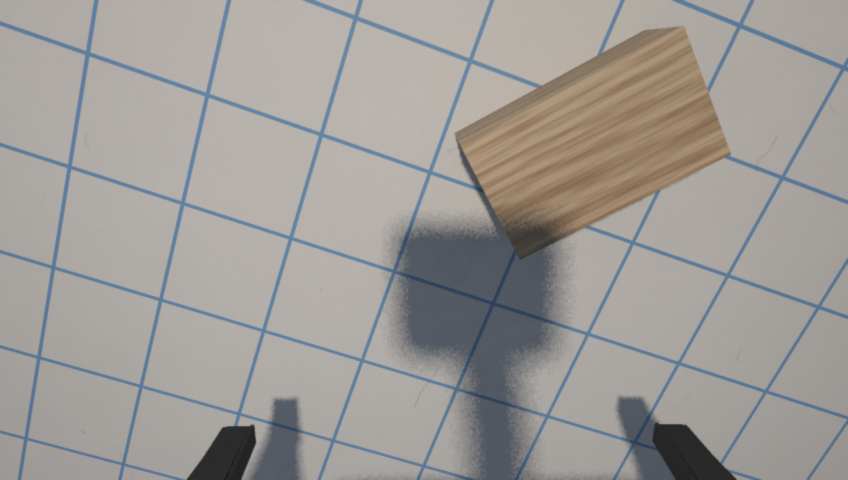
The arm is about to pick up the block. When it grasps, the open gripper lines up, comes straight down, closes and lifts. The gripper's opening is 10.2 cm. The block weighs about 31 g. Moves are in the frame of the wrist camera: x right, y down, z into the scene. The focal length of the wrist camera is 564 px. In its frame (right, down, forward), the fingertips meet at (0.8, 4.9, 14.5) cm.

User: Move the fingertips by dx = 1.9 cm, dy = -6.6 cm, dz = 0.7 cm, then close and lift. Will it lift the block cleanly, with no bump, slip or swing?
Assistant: No

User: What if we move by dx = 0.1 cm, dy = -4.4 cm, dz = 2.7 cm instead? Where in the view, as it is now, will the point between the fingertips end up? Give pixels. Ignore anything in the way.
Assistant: (454, 257)
